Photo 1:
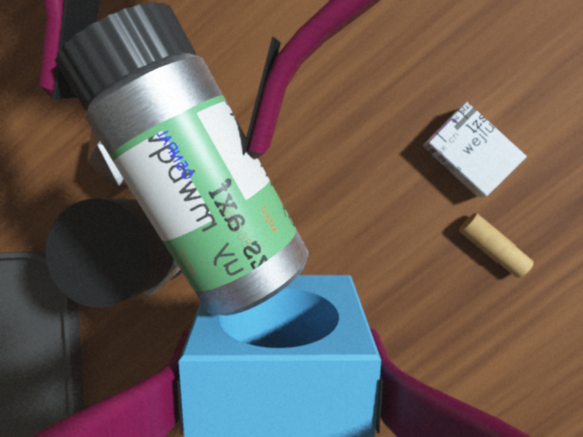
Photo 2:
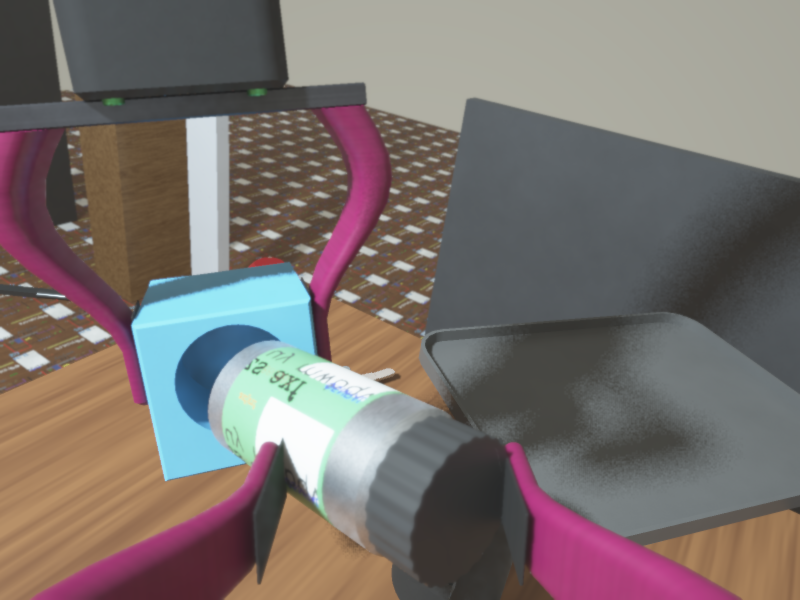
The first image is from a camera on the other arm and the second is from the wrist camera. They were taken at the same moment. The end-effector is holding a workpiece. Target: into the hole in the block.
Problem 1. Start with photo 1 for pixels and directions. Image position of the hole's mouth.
(279, 314)
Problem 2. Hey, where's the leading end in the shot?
(260, 283)
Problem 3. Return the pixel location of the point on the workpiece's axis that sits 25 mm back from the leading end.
(215, 207)
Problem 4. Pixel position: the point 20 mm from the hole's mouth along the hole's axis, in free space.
(279, 248)
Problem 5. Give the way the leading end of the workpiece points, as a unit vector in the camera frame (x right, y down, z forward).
[0.47, 0.86, 0.22]
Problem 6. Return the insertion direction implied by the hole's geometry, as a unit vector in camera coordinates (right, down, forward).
[-0.01, 0.96, 0.29]
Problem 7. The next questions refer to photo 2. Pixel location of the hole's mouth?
(236, 380)
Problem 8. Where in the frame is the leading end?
(258, 395)
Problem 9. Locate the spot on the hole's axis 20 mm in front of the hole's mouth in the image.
(239, 409)
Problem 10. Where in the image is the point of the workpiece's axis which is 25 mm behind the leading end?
(313, 426)
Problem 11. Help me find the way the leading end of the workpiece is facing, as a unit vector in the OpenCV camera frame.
[-0.70, -0.20, 0.68]
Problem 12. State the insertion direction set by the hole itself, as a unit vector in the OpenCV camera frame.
[-0.28, -0.25, 0.93]
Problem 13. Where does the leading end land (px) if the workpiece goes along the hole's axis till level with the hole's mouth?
(257, 384)
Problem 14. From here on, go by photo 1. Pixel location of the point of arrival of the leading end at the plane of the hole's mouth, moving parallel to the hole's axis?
(260, 310)
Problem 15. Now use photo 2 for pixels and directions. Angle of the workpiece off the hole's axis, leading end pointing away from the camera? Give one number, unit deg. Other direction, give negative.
-2
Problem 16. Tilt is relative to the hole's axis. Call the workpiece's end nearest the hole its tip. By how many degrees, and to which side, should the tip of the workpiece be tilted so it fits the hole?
28° to the right
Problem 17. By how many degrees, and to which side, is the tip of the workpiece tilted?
28° to the left
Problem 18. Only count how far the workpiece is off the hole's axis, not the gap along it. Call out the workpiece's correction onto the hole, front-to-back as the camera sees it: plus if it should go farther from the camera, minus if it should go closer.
-2.1 mm
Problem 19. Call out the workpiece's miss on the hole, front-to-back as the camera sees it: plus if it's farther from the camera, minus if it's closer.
+2.1 mm
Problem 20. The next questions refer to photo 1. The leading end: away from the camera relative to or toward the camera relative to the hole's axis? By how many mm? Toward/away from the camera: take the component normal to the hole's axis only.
2.4 mm away
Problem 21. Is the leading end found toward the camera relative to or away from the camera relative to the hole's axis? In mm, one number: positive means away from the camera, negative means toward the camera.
2.4
